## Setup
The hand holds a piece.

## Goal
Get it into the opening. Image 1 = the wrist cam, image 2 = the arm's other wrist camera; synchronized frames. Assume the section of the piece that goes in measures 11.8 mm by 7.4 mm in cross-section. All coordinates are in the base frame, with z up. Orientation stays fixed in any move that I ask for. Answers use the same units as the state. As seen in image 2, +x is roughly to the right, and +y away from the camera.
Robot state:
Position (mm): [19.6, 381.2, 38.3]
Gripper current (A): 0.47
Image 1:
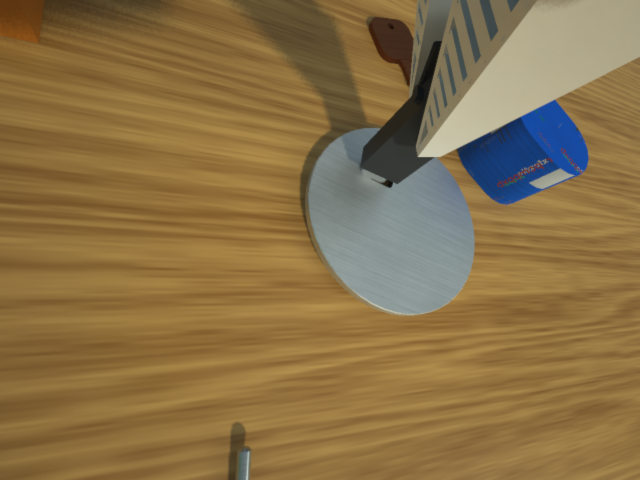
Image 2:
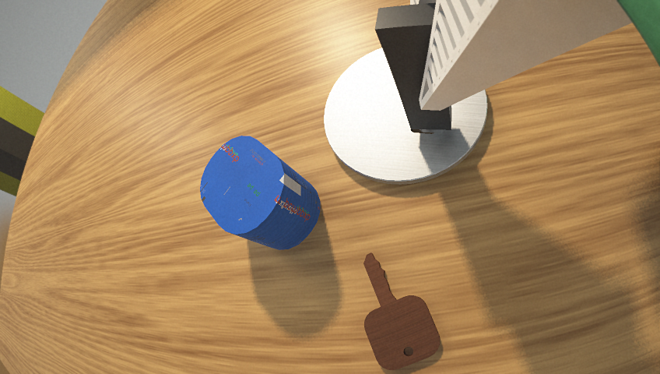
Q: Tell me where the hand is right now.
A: [19.6, 381.2, 38.3]
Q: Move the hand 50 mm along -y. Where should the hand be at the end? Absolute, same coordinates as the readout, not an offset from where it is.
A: [19.6, 331.2, 38.3]
